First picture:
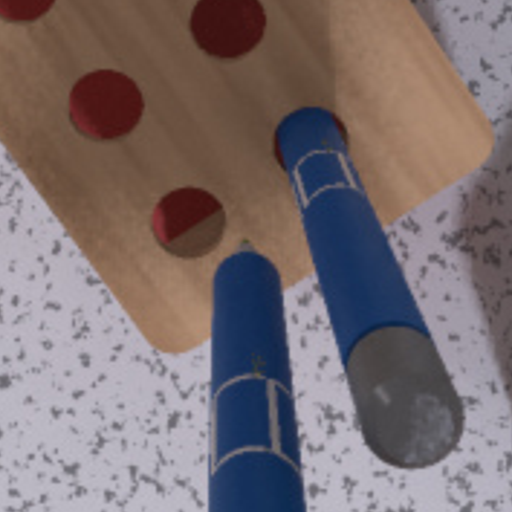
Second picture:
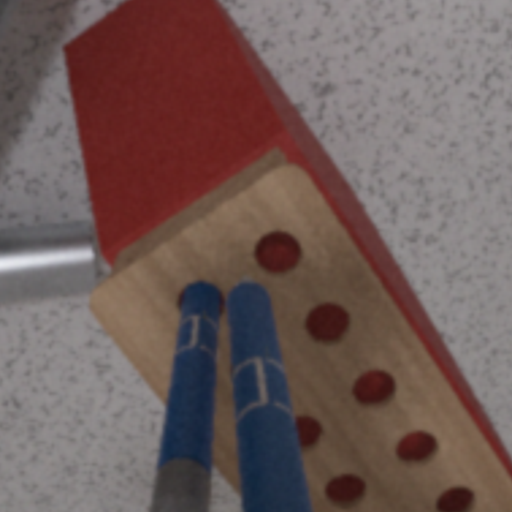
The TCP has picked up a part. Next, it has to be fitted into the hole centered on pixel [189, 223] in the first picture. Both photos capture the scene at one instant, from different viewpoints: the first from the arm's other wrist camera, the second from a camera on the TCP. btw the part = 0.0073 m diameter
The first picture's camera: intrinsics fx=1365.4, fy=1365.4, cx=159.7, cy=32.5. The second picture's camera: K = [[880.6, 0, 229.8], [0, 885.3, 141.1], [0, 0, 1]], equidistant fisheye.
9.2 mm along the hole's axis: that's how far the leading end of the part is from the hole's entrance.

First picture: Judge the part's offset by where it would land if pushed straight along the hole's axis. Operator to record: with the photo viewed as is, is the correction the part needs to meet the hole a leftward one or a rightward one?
Leftward

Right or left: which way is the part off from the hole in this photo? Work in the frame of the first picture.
It's off to the right.

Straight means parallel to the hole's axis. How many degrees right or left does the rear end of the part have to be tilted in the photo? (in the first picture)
2° right.

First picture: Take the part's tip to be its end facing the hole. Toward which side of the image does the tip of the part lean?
Right

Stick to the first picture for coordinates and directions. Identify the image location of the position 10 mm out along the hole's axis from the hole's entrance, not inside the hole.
(190, 251)

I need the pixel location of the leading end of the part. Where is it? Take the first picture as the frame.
(245, 241)

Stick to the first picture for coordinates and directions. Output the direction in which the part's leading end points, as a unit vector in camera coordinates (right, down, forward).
[0.05, -0.19, 0.98]

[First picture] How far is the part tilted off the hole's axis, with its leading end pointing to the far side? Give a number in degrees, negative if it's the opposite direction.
0

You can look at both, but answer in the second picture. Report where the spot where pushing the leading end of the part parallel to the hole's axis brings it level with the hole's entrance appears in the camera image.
(244, 258)

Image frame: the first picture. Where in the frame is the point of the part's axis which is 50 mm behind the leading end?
(254, 456)

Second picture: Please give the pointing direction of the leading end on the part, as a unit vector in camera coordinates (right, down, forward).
[-0.03, -0.20, 0.98]

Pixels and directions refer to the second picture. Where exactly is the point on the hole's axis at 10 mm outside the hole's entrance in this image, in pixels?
(280, 271)

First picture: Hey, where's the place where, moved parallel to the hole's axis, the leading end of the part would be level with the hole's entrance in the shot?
(241, 215)

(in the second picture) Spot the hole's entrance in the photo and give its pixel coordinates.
(277, 253)

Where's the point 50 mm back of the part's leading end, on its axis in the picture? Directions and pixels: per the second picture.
(262, 407)

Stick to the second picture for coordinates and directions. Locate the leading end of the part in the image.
(244, 274)

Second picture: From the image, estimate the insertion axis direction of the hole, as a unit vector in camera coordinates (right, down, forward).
[0.01, -0.20, 0.98]
